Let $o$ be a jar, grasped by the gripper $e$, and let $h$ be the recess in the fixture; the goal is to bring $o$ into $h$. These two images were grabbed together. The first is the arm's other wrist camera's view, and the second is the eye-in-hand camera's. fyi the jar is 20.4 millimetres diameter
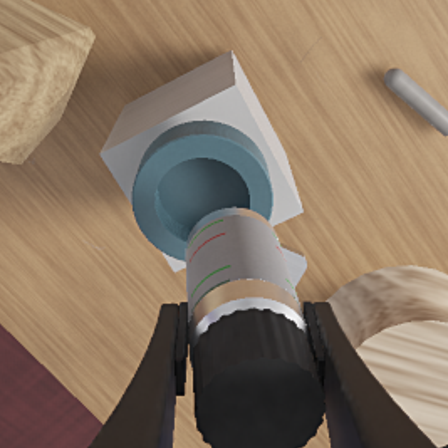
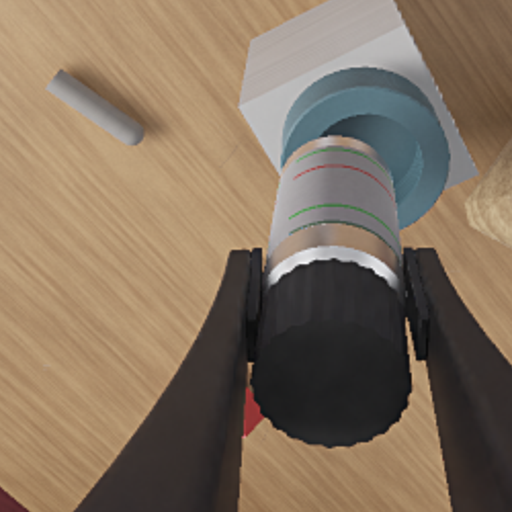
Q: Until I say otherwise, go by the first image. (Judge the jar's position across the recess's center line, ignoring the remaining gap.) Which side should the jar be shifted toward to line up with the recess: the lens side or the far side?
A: the lens side
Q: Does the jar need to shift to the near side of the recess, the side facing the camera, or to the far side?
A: near
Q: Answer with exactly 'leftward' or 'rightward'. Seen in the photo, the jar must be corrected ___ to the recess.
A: leftward
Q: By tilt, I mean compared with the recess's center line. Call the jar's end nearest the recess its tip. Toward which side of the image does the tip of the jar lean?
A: Left
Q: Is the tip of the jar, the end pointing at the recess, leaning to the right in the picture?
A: No
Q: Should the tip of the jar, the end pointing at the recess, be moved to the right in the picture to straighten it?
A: Yes
